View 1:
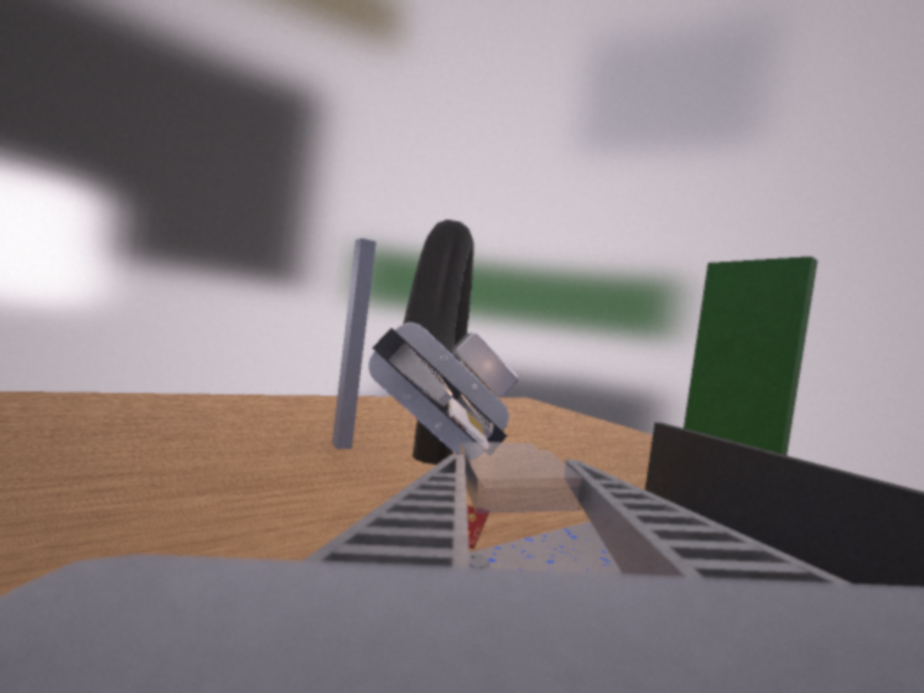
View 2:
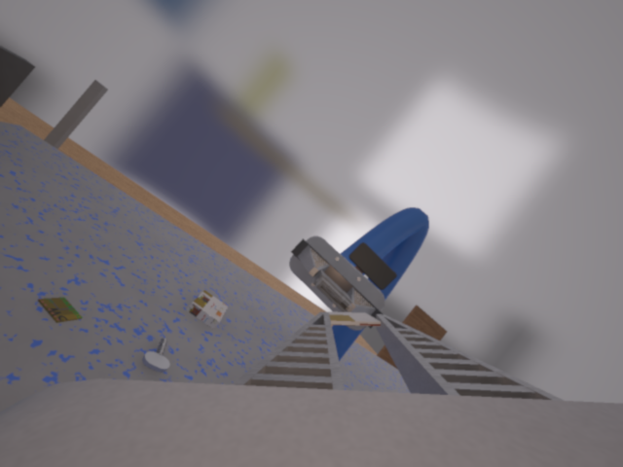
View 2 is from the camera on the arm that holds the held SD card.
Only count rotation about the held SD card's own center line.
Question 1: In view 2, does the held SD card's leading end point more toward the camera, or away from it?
away
